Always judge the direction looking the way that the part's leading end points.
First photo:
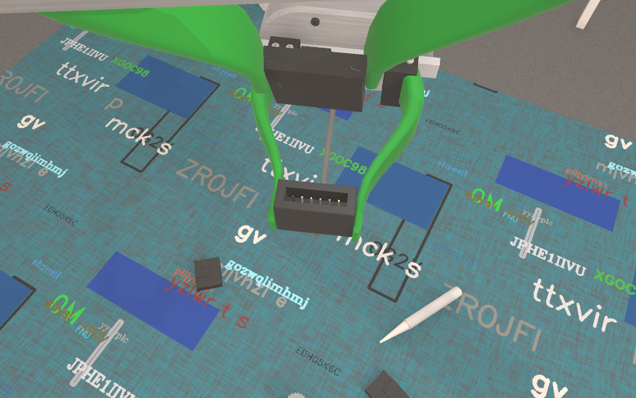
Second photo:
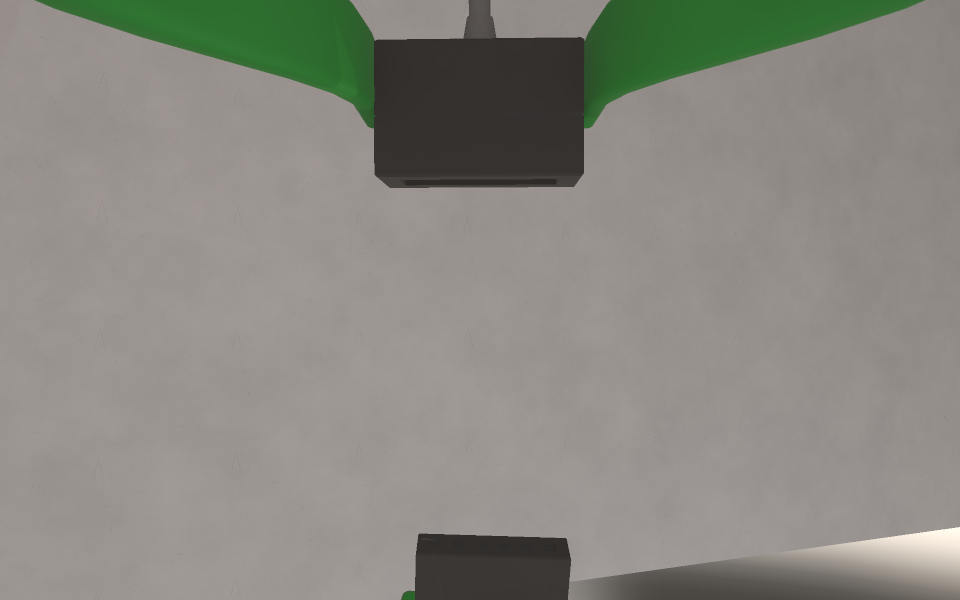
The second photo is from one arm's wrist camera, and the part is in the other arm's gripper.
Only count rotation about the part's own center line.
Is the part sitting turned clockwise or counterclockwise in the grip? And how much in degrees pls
11 deg clockwise

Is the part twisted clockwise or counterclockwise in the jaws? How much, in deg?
11 deg clockwise

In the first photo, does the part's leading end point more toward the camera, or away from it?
Away
